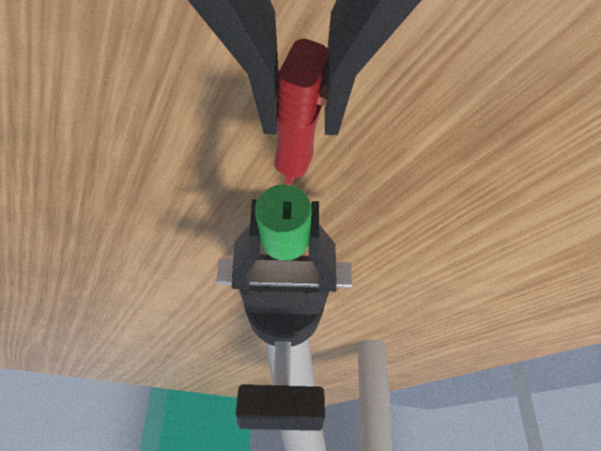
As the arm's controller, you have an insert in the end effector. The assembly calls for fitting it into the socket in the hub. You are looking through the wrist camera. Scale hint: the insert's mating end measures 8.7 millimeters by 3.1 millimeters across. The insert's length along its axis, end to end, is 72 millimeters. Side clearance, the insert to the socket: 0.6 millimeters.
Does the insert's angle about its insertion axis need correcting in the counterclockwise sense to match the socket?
Yes.

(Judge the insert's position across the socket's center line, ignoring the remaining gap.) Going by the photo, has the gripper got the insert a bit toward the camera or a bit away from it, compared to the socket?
A bit away from the camera, 2 mm.

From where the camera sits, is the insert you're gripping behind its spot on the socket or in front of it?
Behind

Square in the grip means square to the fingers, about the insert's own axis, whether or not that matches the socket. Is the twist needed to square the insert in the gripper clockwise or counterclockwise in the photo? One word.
counterclockwise

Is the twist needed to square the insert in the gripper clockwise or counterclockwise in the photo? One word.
counterclockwise

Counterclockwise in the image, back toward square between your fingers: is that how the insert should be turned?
Yes

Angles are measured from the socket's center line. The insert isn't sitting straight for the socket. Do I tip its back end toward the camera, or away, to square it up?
Away

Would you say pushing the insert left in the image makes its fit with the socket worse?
No

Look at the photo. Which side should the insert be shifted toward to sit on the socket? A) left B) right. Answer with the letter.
A

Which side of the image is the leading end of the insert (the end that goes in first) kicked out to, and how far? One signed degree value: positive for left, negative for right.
3°
